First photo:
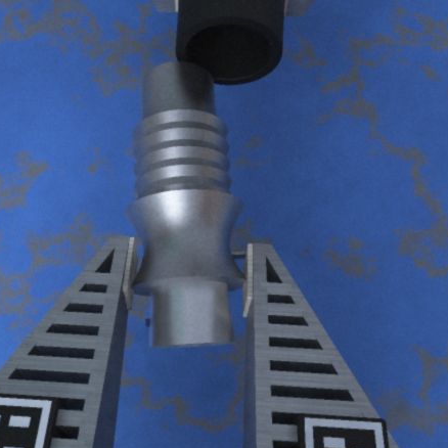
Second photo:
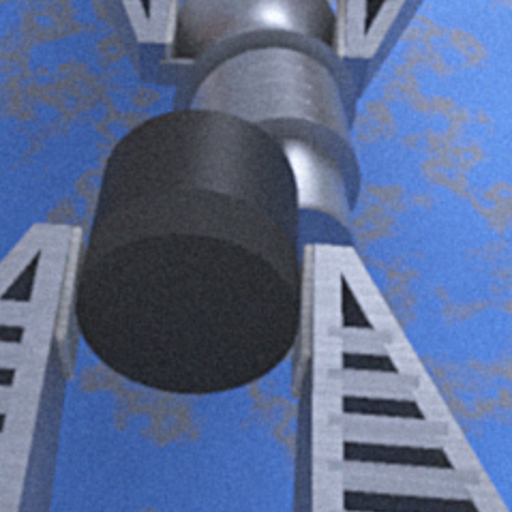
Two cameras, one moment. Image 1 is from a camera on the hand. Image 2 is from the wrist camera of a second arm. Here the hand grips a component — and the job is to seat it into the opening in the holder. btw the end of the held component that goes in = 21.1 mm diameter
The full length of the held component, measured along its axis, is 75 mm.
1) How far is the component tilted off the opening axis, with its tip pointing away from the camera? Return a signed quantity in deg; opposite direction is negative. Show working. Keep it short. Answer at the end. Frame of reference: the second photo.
Tip at (288, 259)
50 mm back along its center line: (257, 76)
If it were straight, that would be at (289, 82)
The difference has a component of 5.3 px toward the camera
At about 4.86 px/mm, that's 5.3 / 4.86 = 1.1 mm
Its tail end leans asin(1.1 / 50) = 1° that way, so its tip points away from the camera
=> 1
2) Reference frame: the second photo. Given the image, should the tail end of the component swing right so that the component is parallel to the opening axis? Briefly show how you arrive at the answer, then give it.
Tip at (288, 259)
50 mm back along its center line: (257, 76)
If it were straight, that would be at (289, 82)
The difference has a component of 32.3 px left
At about 5.42 px/mm, that's 32.3 / 5.42 = 6.0 mm
Its tail end leans asin(6.0 / 50) = 7° that way, so its tip points right
=> yes
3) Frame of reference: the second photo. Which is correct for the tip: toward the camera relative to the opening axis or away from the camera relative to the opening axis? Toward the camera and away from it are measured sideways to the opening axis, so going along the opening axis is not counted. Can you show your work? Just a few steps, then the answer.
The second photo: tip at (288, 259), opening at (199, 194)
The first photo: tip at (176, 83), opening at (228, 54)
Let g be the gap along the axis, d the offset away from the second photo's camera, and s the offset to the right in the second photo
s ≈ 13.4 mm
In the second photo it looks -8.2 mm out along the axis: 0.61 g - 0.79 d + 0.06 s = -8.2
In the first photo it looks 7.5 mm out along the axis: 0.83 g + 0.56 d - 0.04 s = 7.5
Solving: g = 1.3 mm, d = 12.4 mm
=> away
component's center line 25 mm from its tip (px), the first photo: (181, 166)
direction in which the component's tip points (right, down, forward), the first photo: [-0.06, -0.99, 0.12]
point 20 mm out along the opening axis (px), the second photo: (208, 115)
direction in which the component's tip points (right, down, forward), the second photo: [0.05, 0.75, -0.66]
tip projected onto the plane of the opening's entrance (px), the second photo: (288, 265)
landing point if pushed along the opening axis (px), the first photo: (177, 79)
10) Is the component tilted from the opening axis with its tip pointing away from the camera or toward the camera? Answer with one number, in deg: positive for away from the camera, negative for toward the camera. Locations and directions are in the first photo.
1
